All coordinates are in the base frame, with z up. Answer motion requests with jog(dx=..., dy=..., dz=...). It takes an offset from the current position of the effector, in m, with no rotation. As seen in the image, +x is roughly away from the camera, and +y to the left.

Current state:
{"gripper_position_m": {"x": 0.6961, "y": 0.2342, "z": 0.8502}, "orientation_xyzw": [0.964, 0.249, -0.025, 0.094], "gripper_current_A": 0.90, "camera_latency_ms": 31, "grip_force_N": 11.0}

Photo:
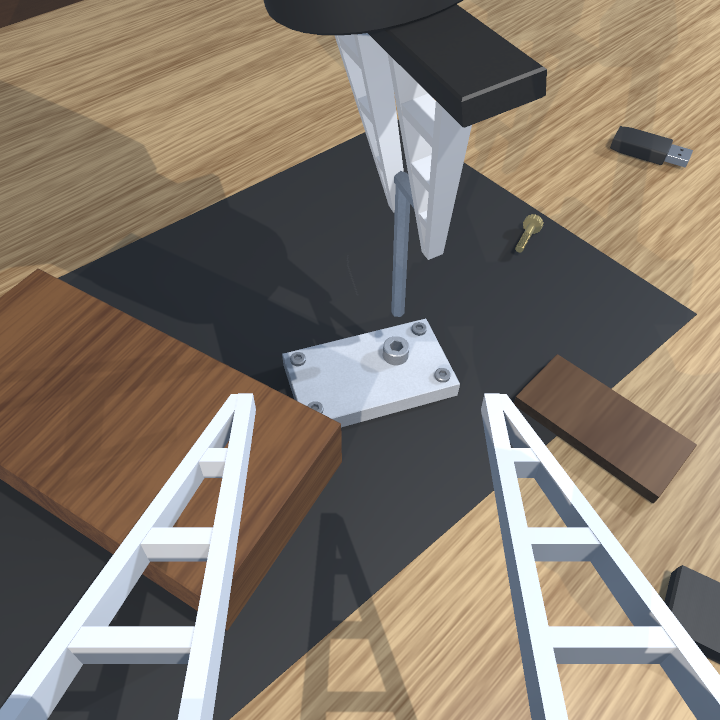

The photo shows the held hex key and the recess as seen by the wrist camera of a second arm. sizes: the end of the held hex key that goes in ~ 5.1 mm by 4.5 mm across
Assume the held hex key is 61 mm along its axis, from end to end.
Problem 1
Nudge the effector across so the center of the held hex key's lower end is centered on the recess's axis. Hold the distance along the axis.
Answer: jog(dx=-0.0051, dy=-0.0008, dz=0.0000)
